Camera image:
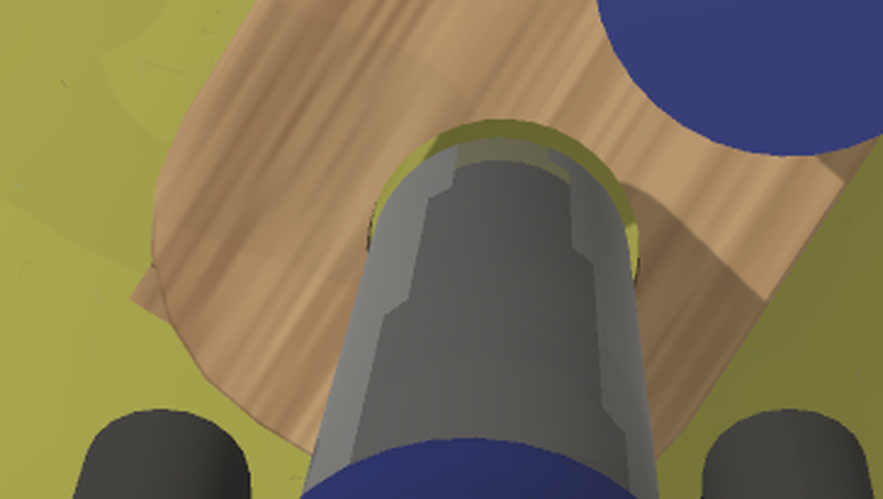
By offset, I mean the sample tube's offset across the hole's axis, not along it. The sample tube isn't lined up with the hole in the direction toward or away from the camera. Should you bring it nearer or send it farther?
Farther

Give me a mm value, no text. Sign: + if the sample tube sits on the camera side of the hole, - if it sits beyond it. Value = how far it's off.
2.2

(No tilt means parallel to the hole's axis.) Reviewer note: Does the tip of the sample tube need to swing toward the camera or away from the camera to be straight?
The tip needs to swing 3° away from the camera.

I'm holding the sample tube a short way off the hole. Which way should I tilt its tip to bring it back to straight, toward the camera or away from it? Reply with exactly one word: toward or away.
away
